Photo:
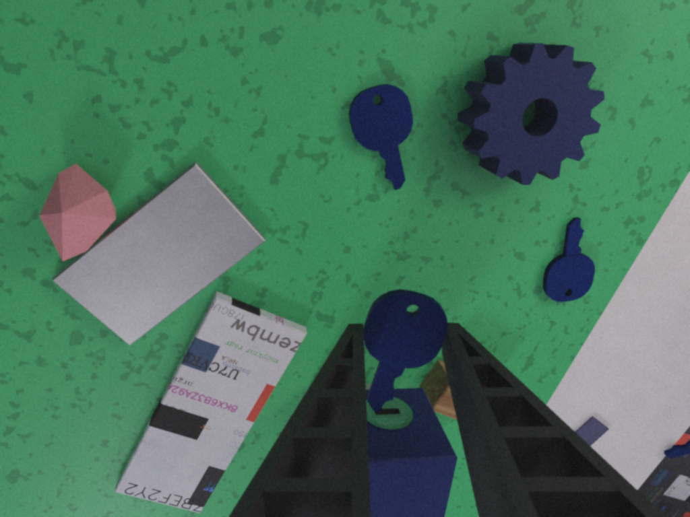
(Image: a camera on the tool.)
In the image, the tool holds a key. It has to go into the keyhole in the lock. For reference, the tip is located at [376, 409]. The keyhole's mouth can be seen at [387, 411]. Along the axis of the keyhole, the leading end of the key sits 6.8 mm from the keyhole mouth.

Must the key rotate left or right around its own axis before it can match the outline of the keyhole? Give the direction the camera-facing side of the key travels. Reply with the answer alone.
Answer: right
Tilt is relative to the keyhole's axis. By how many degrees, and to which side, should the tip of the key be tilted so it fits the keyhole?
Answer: 10° to the right
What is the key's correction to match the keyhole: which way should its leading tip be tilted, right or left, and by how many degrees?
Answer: Right, 10 degrees
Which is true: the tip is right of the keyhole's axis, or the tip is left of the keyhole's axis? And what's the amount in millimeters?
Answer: left, 3.6 mm
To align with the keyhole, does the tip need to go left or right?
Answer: right
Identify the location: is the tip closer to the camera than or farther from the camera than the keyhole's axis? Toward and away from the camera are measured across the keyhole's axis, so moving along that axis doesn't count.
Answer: closer
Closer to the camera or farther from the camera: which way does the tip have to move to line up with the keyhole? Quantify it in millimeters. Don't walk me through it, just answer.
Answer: farther, 8.5 mm
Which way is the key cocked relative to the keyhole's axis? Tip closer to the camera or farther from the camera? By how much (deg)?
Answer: closer, 4°
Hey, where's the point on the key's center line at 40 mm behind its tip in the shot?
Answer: [414, 301]
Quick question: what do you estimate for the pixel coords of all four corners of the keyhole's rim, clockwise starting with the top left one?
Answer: [373, 409], [398, 408], [400, 414], [375, 415]
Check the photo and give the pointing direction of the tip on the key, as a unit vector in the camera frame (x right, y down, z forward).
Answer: [-0.27, 0.91, 0.33]
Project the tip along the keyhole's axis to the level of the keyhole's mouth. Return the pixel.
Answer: [374, 426]
